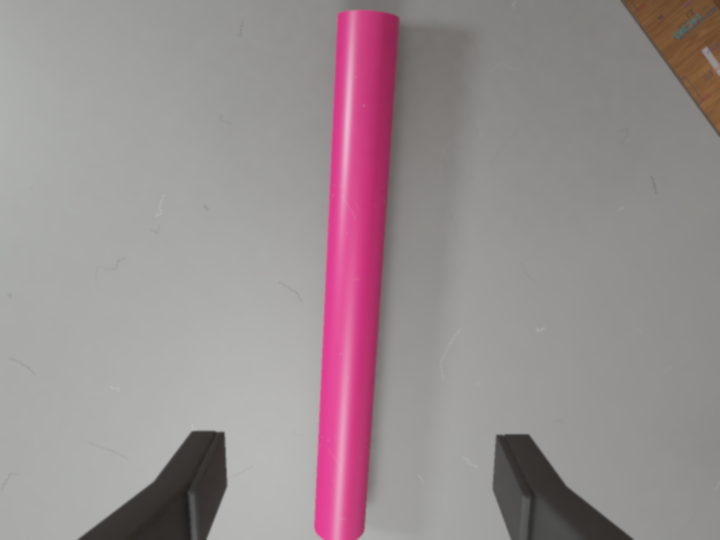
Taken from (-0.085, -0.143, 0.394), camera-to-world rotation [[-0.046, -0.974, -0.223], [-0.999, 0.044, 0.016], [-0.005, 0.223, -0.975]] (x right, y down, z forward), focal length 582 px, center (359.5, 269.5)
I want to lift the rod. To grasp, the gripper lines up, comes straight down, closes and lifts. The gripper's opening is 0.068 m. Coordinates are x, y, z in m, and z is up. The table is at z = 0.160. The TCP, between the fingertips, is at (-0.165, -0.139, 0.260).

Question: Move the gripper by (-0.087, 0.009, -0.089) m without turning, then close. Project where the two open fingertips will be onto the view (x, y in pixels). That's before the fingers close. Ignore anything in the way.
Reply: (272, 528) and (427, 530)

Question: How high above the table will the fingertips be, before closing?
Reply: 0.012 m

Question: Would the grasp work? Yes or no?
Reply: Yes

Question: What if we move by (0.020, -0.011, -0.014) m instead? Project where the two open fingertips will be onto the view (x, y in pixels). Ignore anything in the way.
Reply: (270, 361) and (521, 363)

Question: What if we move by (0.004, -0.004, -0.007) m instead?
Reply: (246, 430) and (503, 433)

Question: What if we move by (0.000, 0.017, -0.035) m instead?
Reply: (196, 401) and (413, 403)
